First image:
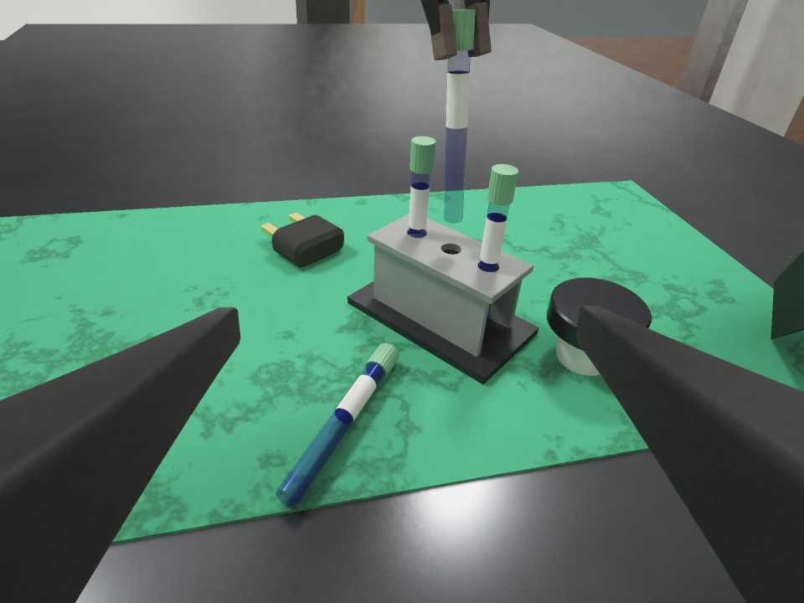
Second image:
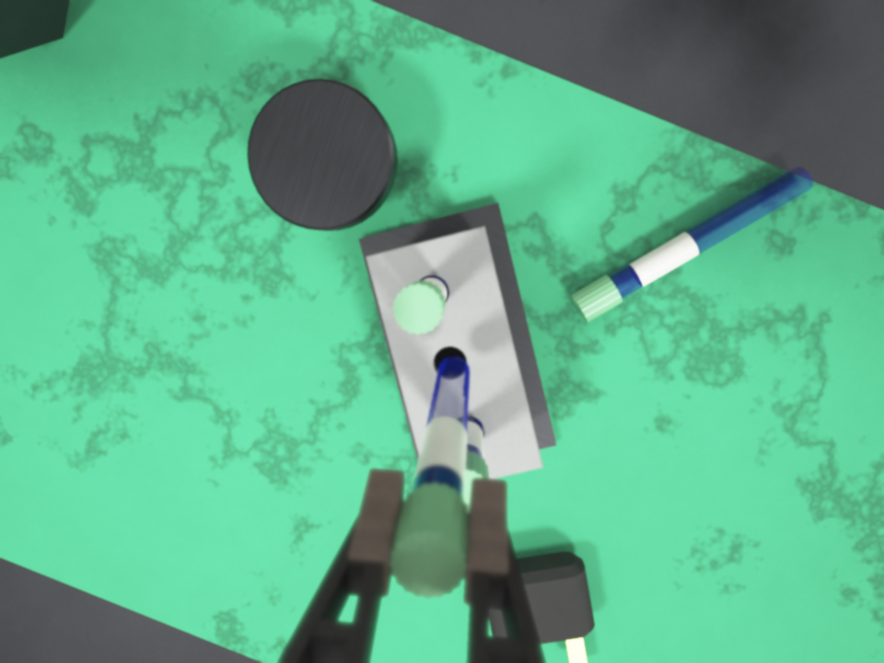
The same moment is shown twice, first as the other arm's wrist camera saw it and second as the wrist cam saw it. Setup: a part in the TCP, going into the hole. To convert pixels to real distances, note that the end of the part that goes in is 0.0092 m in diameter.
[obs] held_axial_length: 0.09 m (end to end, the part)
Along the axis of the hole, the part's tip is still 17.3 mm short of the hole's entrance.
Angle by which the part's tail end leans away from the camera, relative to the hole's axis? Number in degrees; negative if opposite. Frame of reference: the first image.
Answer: +6
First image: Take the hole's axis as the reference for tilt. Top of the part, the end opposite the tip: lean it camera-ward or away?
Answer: Camera-ward
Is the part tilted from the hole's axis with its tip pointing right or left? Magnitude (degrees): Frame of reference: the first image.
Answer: right, 4°
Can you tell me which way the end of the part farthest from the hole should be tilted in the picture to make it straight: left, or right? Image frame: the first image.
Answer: Right
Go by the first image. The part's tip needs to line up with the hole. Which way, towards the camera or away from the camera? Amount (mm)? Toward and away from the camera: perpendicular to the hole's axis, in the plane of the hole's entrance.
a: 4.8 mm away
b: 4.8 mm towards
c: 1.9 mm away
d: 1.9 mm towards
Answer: c
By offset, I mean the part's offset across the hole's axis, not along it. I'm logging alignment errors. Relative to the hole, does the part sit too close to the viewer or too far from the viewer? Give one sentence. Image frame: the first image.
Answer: It sits too close to the viewer.
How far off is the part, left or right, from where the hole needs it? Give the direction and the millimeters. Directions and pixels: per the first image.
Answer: 0.7 mm left
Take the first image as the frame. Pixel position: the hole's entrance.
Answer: (451, 248)
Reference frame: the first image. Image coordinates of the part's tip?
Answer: (453, 220)
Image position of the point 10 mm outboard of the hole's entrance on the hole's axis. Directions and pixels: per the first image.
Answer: (453, 231)
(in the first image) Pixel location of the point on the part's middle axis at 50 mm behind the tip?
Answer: (457, 112)
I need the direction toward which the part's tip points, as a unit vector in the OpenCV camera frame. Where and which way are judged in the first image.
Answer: [0.02, 0.86, 0.51]
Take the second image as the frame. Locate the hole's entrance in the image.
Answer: (450, 363)
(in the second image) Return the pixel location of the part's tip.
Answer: (454, 371)
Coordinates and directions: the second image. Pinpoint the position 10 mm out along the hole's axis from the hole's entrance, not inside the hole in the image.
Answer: (448, 369)
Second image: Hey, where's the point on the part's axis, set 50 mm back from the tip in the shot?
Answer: (443, 448)
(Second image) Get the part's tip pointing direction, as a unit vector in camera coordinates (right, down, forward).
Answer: [0.06, -0.25, 0.97]
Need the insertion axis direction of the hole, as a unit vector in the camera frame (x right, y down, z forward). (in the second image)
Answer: [0.05, -0.13, 0.99]
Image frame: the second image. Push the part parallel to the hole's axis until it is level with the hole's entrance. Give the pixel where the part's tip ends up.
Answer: (455, 360)
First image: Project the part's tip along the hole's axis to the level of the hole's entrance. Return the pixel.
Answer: (449, 250)
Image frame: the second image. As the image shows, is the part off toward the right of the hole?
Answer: Yes
